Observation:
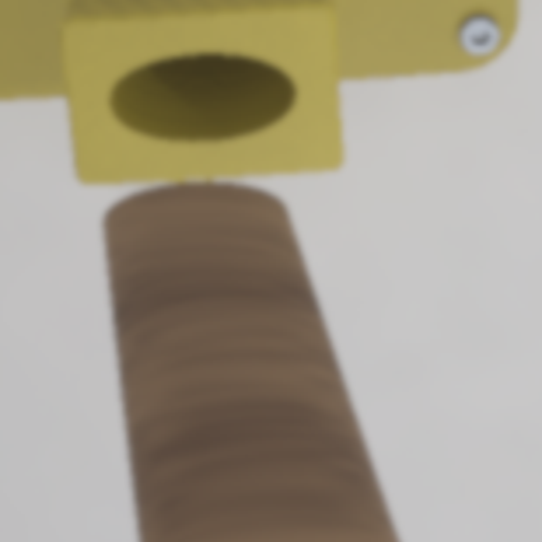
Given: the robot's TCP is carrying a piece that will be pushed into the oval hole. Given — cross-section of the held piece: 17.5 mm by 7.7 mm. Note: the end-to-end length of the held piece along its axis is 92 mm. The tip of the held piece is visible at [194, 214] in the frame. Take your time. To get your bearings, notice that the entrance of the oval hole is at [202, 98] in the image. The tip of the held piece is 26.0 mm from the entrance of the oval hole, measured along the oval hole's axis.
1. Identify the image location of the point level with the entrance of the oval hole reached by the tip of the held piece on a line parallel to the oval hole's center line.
[203, 113]

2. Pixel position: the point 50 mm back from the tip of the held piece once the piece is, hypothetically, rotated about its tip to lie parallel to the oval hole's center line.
[171, 502]

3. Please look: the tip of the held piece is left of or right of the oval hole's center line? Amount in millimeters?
right, 0.3 mm

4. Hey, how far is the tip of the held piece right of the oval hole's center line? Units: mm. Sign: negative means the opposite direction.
0.3

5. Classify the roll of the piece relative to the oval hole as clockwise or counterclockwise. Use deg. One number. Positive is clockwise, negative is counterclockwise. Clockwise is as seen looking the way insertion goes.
4

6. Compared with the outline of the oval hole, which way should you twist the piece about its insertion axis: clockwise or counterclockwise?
Twist it counterclockwise.

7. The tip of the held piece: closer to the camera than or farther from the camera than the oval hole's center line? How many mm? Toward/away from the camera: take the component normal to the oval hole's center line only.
farther, 1.7 mm

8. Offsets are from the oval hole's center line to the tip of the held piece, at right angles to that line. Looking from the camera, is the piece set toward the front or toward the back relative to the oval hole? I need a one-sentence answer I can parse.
It is set toward the back.

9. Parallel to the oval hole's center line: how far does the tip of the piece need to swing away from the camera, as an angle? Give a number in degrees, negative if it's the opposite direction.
-1

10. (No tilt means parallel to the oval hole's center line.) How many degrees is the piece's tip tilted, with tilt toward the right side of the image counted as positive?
-7°

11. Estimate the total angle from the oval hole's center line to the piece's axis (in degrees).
7 degrees
